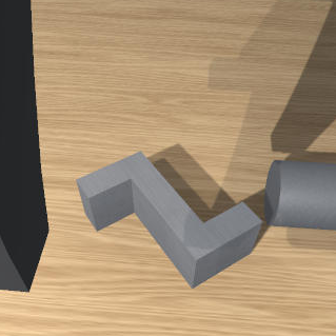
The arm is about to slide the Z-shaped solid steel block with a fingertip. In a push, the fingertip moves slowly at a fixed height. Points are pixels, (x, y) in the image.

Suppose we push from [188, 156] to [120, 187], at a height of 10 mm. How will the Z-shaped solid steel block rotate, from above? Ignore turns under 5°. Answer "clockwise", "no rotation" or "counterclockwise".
counterclockwise
